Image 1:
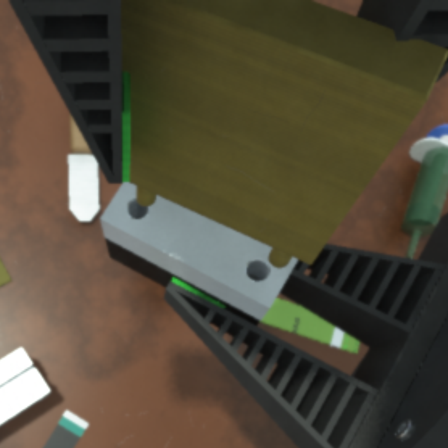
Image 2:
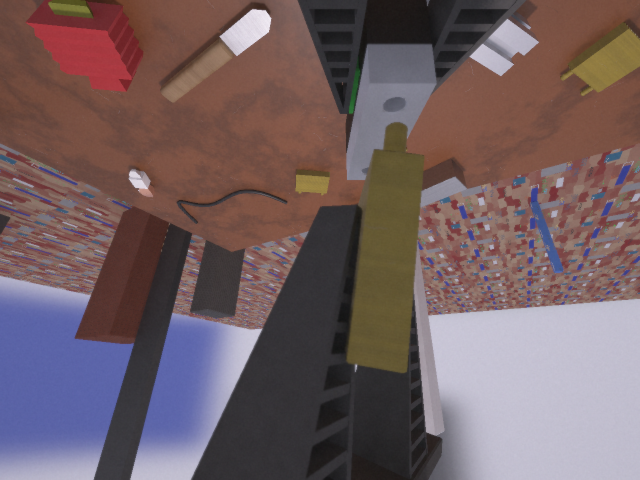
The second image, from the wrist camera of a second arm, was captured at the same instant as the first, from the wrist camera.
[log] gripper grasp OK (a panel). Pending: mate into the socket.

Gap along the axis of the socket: 7.5 mm
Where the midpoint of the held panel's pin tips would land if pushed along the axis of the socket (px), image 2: [381, 139]
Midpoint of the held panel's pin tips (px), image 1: [210, 229]

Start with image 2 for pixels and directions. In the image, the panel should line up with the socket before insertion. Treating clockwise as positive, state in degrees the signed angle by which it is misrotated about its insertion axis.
-2°
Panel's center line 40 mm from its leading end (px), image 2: [365, 312]

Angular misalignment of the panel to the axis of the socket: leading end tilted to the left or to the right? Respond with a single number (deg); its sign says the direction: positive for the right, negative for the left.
9
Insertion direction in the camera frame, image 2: [0.00, -0.97, 0.25]

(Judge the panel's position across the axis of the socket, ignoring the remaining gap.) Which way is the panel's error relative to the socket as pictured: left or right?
Right
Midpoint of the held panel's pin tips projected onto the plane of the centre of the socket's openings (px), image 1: [207, 243]
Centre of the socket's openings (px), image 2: [379, 145]
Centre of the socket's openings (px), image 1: [196, 238]

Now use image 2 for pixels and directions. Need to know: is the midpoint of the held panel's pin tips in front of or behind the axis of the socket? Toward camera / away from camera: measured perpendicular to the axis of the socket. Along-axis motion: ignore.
In front

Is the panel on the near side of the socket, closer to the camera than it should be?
Yes
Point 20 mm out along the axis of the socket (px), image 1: [203, 194]
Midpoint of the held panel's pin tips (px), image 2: [383, 163]

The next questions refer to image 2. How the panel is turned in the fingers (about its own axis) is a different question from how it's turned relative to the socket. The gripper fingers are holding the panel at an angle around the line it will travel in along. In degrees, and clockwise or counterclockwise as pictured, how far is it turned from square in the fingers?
30 degrees, clockwise
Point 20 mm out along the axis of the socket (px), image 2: [383, 210]
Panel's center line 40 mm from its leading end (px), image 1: [256, 68]
